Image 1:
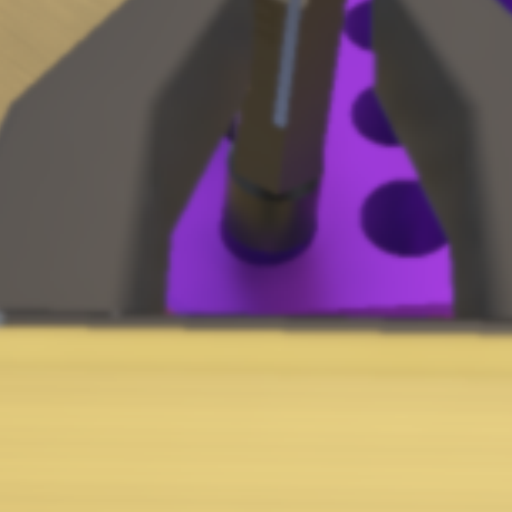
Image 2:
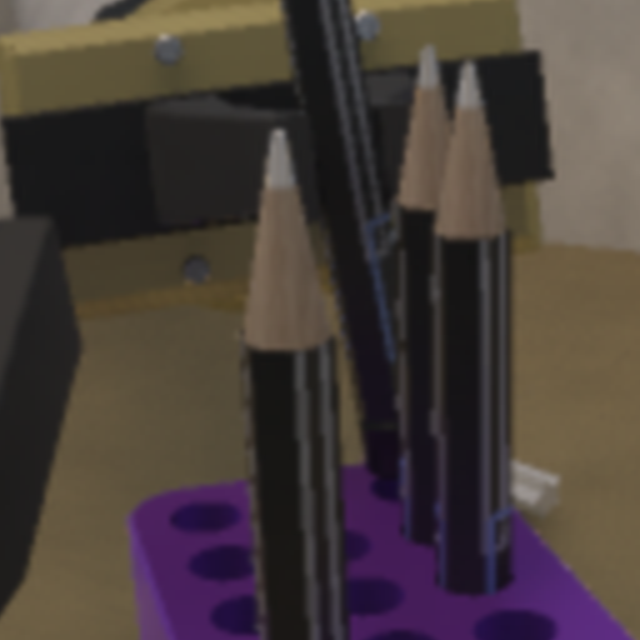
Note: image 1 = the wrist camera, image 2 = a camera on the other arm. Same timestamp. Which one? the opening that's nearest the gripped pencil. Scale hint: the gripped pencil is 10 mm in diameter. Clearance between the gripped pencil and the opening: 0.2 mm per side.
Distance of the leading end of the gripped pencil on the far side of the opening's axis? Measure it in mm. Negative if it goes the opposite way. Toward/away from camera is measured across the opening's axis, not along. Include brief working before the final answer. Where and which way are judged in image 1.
Image 1: bottom at (268, 218), opening at (268, 224)
Image 2: bottom at (400, 467), opening at (404, 487)
Let g be the gap along the axis, d the offset away from image 1's camera, and s the offset to the right in image 1
s ≈ 0.1 mm
In image 1 it looks 0.6 mm out along the axis: 0.64 g + 0.77 d = 0.6
In image 2 it looks 2.9 mm out along the axis: 0.91 g - 0.39 d - 0.15 s = 2.9
Solving: g = 2.6 mm, d = -1.4 mm
Final answer: -1.4
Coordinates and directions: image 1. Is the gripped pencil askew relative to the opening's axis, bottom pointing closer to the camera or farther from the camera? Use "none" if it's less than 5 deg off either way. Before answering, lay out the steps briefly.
Bottom at (268, 218)
20 mm back along its center line: (286, 79)
If it were straight, that would be at (256, 78)
The difference has a component of 2.5 px closer to the camera
At about 7.47 px/mm, that's 2.5 / 7.47 = 0.3 mm
Its upper end leans asin(0.3 / 20) = 1° that way, so its bottom points farther from the camera
Final answer: none
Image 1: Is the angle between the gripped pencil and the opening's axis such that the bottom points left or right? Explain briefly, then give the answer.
Bottom at (268, 218)
20 mm back along its center line: (286, 79)
If it were straight, that would be at (256, 78)
The difference has a component of 29.9 px right
At about 10.41 px/mm, that's 29.9 / 10.41 = 2.9 mm
Its upper end leans asin(2.9 / 20) = 8° that way, so its bottom points left
Final answer: left
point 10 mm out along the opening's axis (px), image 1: (262, 159)
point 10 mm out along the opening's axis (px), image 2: (402, 424)
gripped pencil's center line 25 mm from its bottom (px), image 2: (371, 310)
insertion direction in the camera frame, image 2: [0.01, 0.96, 0.28]
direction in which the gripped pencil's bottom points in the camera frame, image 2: [0.15, 0.94, 0.31]
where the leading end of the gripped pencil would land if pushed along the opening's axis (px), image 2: (400, 484)
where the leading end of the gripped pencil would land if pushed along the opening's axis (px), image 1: (270, 235)
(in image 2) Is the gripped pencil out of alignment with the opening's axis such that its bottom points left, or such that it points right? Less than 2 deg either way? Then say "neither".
right
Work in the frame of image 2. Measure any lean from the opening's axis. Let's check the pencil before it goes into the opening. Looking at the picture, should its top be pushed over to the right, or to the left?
Right
